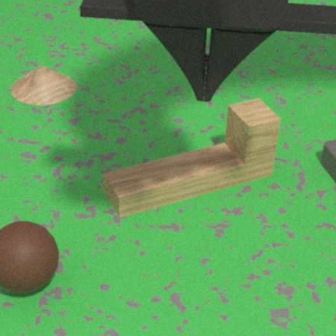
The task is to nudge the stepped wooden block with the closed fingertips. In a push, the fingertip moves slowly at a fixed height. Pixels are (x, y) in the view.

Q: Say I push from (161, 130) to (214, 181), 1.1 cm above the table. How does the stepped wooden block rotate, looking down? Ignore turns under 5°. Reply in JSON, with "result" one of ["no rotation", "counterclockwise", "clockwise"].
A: {"result": "counterclockwise"}
